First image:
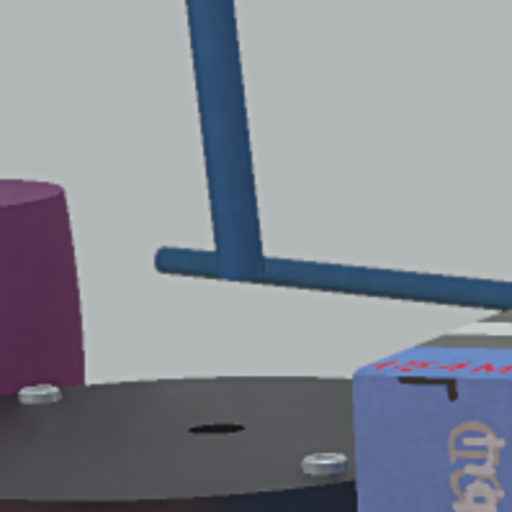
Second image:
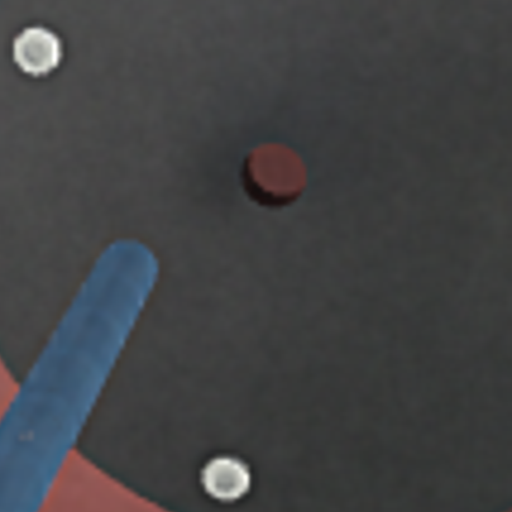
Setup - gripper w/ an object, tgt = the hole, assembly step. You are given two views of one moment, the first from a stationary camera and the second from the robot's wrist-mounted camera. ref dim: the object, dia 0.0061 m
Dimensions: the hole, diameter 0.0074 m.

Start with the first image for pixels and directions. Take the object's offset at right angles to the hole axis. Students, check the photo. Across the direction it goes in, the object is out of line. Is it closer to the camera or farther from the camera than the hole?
Farther
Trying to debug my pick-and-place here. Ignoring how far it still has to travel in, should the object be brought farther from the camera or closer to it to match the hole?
Closer
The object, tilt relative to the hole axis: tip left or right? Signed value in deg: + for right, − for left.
4
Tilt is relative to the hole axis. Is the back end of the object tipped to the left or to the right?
left
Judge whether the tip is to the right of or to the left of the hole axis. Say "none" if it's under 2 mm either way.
Right
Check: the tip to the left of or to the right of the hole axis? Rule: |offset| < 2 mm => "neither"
Right
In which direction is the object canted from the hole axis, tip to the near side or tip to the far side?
Far side
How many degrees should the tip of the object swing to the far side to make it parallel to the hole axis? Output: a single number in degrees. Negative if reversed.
-5
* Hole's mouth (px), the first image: [216, 429]
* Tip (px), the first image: [241, 274]
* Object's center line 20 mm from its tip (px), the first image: [224, 123]
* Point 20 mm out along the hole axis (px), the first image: [208, 273]
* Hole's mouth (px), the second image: [273, 176]
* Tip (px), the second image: [127, 268]
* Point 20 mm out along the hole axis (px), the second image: [232, 234]
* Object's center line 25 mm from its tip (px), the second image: [77, 360]
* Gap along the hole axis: 18.2 mm
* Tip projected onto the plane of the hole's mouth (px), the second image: [172, 214]
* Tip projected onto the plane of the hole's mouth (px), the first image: [248, 411]
